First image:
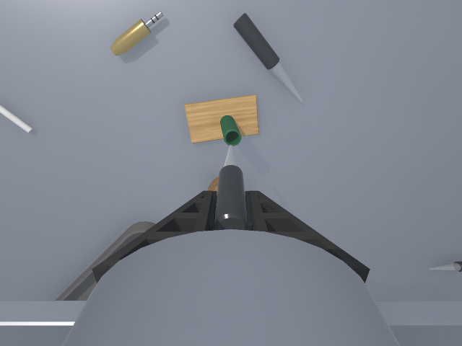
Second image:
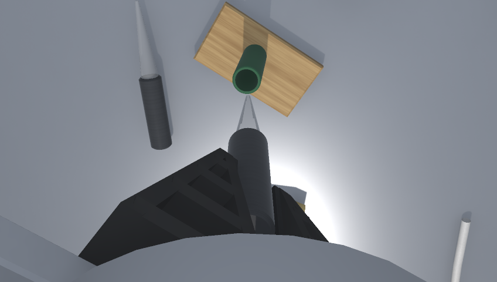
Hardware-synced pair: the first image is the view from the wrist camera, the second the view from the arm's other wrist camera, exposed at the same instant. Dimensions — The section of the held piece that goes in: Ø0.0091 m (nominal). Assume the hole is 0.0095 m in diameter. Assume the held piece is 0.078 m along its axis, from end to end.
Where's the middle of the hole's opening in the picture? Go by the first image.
[232, 137]
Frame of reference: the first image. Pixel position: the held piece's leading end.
[231, 146]
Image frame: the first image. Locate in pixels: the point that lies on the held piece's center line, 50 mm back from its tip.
[231, 187]
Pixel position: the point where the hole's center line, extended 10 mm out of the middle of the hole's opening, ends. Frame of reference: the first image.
[234, 142]
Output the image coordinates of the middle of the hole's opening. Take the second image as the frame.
[246, 80]
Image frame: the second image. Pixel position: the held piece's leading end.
[248, 97]
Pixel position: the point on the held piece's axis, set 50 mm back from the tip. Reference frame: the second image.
[248, 164]
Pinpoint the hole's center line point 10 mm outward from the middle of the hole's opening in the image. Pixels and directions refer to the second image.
[243, 88]
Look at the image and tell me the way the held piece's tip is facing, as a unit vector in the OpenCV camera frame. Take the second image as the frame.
[0.00, -0.46, 0.89]
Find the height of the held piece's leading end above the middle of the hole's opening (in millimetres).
15.9 mm
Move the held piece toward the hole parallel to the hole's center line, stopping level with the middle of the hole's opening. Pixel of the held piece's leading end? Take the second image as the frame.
[251, 84]
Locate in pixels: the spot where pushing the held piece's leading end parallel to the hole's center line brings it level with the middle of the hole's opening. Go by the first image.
[228, 138]
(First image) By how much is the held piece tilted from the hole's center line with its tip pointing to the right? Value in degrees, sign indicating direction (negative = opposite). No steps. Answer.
+6
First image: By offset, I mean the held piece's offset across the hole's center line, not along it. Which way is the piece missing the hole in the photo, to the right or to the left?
It's missing it to the left.
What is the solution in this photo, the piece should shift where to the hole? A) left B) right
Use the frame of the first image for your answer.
B
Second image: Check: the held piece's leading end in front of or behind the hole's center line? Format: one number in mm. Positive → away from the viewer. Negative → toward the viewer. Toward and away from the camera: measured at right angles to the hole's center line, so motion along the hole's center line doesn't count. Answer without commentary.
+0.9
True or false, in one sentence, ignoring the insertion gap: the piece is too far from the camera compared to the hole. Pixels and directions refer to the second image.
True, it is too far from the camera.
